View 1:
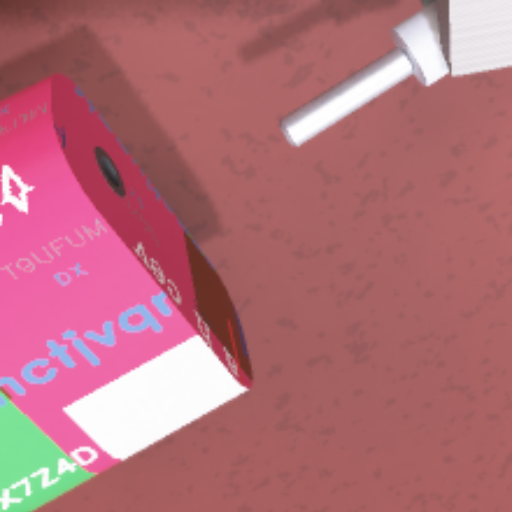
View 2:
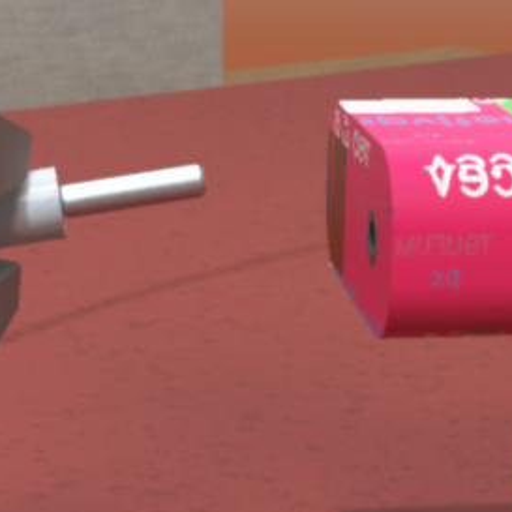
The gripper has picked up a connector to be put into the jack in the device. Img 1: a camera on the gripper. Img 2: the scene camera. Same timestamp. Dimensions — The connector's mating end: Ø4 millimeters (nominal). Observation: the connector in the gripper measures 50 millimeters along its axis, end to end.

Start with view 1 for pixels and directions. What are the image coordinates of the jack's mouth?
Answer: (109, 171)
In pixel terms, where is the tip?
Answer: (284, 135)
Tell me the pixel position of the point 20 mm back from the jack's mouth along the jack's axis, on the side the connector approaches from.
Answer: (258, 95)
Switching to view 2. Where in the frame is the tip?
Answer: (204, 180)
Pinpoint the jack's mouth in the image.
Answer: (372, 237)
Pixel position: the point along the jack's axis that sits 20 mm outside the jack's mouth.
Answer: (213, 240)
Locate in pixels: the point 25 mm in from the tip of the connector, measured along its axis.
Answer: (4, 212)
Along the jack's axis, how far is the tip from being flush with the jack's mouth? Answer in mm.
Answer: 20.9 mm
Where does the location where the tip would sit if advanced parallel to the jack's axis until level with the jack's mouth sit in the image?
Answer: (370, 177)
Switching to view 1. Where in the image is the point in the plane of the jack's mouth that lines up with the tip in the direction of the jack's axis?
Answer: (124, 219)
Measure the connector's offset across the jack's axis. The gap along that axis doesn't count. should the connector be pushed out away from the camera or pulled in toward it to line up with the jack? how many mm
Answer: pushed out away from the camera, 4.5 mm
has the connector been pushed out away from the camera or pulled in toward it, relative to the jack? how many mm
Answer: pulled in toward the camera, 4.5 mm
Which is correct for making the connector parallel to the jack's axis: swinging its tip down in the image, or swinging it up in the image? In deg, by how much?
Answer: Up, 4 degrees
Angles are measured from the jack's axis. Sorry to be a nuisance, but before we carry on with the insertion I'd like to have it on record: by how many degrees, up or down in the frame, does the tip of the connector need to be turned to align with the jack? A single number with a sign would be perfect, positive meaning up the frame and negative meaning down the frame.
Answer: +4°
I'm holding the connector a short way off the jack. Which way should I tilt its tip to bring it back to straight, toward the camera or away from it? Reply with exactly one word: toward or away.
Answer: away
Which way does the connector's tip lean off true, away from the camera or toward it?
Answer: Toward
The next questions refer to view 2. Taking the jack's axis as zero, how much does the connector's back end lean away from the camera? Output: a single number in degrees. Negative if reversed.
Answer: 2
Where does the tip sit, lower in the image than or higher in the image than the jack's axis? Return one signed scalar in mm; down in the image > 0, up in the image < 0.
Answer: -7.4
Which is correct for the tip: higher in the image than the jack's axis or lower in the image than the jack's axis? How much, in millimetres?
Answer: Higher, 7.4 mm
